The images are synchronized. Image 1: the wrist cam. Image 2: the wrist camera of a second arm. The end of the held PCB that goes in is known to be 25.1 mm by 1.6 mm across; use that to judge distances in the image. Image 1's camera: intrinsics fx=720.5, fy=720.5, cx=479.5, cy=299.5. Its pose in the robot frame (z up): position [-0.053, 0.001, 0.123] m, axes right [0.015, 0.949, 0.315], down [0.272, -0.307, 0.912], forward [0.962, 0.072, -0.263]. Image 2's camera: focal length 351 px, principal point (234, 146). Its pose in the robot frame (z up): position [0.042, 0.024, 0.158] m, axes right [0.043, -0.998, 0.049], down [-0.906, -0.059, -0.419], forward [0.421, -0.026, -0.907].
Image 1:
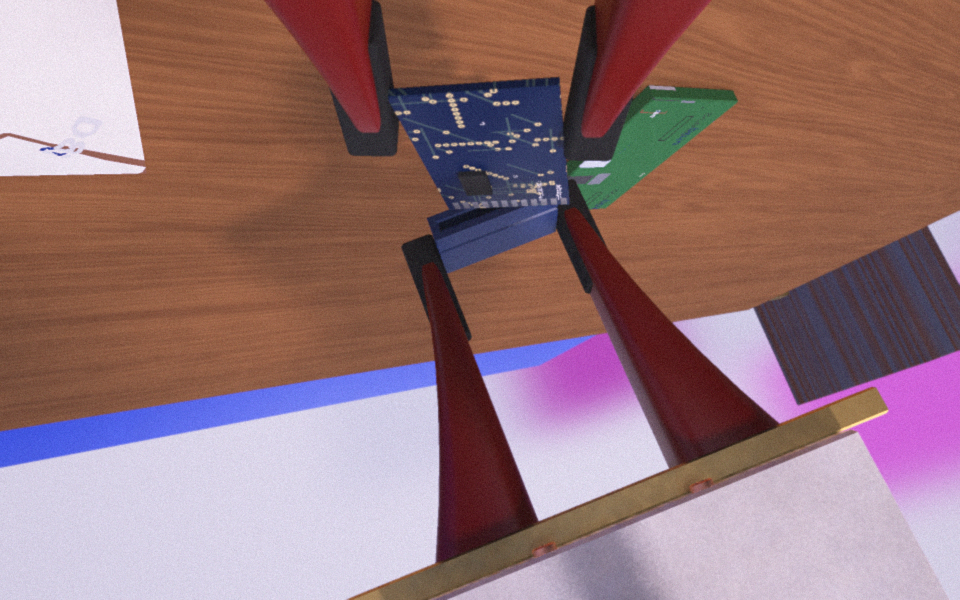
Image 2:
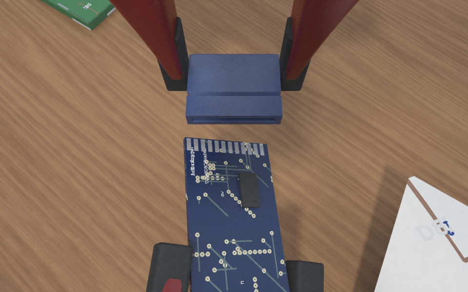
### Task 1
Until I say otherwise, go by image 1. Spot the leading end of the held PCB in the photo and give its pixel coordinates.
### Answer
(508, 203)
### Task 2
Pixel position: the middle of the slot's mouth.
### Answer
(492, 205)
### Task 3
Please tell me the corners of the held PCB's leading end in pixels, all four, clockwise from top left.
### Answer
(449, 202), (569, 197), (569, 204), (449, 209)
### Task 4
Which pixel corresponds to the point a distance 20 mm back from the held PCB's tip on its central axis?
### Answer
(496, 164)
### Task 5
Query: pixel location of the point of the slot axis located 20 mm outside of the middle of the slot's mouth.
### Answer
(487, 163)
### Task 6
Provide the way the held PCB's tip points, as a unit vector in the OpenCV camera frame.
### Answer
[0.15, 0.22, 0.96]
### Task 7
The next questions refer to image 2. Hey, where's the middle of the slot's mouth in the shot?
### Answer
(234, 120)
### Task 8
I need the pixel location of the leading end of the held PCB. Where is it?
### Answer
(226, 141)
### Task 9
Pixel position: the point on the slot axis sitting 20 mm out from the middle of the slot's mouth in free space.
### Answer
(234, 182)
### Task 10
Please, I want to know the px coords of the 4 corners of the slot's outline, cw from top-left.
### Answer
(192, 118), (275, 118), (274, 121), (193, 121)
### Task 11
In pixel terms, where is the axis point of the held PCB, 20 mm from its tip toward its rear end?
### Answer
(233, 209)
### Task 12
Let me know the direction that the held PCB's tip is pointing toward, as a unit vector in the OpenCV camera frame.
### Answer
[-0.10, -0.90, 0.42]
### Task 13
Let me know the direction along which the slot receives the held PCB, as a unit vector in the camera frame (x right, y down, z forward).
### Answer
[0.00, -0.92, 0.39]
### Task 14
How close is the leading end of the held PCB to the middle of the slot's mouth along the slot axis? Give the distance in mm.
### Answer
9 mm
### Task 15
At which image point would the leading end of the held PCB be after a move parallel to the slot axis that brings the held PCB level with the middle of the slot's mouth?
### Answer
(226, 112)
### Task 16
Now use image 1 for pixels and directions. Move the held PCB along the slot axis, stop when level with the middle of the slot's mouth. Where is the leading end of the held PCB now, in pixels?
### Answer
(509, 221)
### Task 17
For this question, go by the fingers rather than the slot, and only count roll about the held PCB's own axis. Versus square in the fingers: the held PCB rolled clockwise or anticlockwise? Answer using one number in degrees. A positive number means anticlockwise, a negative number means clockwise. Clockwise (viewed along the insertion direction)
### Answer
1
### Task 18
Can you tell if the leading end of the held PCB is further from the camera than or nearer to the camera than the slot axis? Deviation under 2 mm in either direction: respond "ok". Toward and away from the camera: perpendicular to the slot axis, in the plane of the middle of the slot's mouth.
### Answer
Nearer
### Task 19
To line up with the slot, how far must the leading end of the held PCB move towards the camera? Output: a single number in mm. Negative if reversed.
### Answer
-4
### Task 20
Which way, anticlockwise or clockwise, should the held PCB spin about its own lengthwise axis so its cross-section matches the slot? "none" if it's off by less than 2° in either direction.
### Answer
Anticlockwise
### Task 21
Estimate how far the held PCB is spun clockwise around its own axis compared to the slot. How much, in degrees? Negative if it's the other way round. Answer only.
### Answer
22
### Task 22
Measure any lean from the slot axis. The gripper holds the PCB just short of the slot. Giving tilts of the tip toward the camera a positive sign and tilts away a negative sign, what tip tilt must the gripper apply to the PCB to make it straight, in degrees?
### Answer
+4°
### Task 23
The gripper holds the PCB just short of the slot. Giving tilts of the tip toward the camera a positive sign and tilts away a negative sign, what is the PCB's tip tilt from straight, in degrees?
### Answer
-4°
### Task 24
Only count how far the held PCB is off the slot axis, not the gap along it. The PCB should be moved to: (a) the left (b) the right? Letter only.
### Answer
a
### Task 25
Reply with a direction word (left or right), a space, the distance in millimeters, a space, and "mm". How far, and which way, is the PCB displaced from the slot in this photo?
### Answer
right 3 mm
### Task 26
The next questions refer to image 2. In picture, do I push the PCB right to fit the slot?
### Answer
Yes
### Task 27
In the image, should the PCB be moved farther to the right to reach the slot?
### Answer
Yes
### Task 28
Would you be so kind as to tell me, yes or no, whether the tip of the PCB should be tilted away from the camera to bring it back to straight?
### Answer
No
